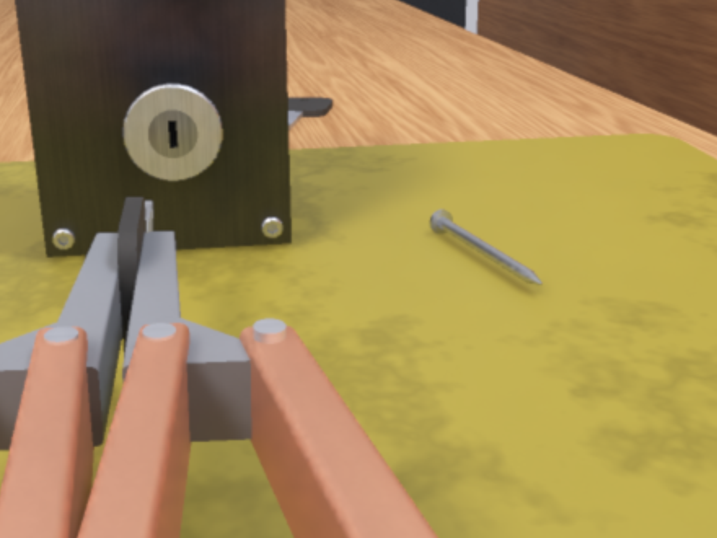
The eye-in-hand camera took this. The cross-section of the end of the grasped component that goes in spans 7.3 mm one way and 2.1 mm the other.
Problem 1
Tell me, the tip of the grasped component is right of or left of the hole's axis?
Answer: Left
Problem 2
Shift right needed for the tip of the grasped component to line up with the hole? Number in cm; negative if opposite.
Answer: +0.36
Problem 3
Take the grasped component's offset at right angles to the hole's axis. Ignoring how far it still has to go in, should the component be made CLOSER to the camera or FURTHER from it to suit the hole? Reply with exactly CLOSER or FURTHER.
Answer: CLOSER
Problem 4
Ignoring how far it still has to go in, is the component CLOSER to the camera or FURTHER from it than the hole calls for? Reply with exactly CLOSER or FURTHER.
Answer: FURTHER
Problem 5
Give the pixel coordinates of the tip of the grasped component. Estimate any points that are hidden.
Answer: [147, 206]
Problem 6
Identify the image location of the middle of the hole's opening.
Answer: [172, 134]
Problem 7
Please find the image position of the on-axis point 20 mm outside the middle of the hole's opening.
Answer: [170, 155]
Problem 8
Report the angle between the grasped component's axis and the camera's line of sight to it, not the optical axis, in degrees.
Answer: 19
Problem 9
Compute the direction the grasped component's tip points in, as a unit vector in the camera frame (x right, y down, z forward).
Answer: [-0.07, -0.33, 0.94]
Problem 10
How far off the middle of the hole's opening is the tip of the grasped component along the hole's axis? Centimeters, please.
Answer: Hard to tell from nearly end-on: about 3.20 to 5.70 cm. A look from the side would help.
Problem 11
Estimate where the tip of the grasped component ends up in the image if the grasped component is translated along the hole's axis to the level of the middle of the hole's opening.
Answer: [156, 155]
